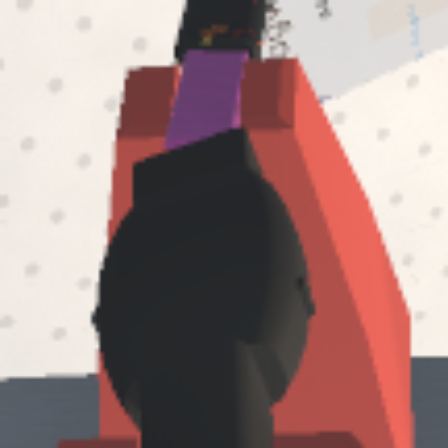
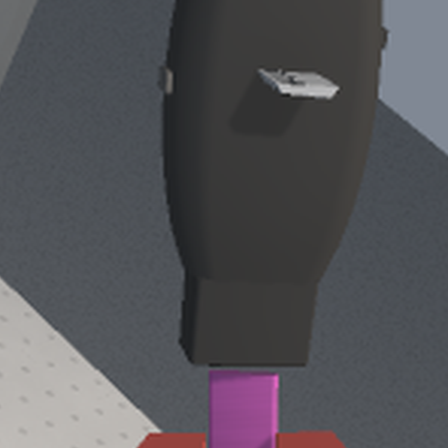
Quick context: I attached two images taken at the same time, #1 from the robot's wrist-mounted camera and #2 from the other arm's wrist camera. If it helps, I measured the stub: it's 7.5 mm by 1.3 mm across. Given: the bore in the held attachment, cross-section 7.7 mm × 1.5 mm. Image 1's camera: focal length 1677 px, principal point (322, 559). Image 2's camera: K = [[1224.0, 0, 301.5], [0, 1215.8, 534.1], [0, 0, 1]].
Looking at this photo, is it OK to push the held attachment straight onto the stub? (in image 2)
Not yet. Swing the held attachment's rear end 5° left and 3° away from the camera, pivoting on its leading end. Twist it 19° clockwise, as seen from its rear end. Shift the held attachment 1.7 mm away from the camera. Then push it straight on.
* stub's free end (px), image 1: (199, 144)
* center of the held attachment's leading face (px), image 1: (198, 168)
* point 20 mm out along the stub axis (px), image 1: (183, 226)
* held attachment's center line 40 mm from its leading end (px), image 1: (205, 374)
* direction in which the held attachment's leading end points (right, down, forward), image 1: [-0.07, -0.63, 0.77]
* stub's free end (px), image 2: (243, 372)
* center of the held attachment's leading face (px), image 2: (242, 356)
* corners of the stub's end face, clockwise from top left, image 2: (209, 369), (277, 372), (276, 376), (208, 372)
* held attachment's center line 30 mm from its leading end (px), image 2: (275, 55)
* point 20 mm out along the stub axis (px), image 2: (246, 182)
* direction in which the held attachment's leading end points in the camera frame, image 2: [-0.12, 0.87, 0.48]
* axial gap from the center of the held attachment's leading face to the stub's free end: 2.4 mm
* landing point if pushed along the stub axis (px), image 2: (242, 377)
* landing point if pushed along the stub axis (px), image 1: (200, 159)
